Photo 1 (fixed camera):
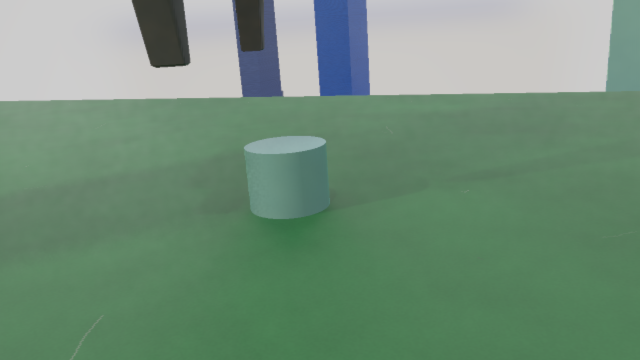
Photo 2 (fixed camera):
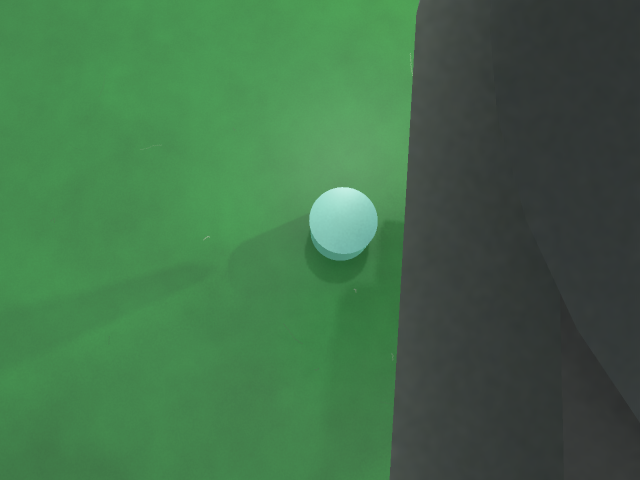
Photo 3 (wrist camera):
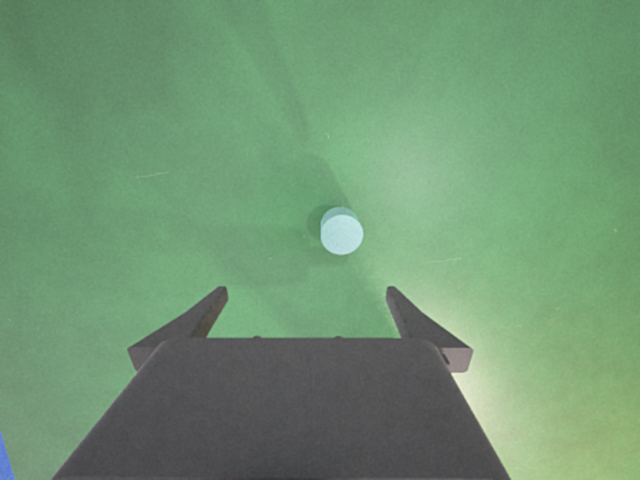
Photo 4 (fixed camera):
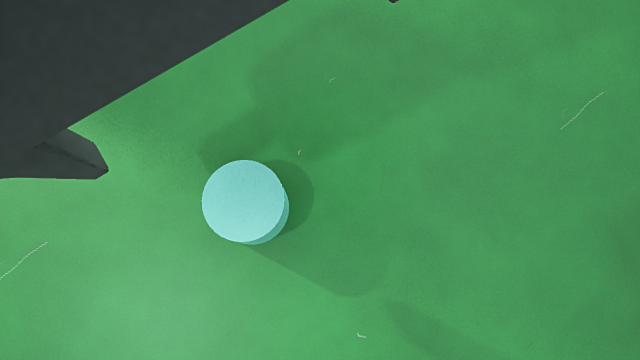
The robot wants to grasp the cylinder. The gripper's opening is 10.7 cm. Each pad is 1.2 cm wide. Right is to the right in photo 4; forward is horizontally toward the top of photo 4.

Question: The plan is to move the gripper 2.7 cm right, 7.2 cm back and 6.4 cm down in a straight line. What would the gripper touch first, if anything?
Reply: The table
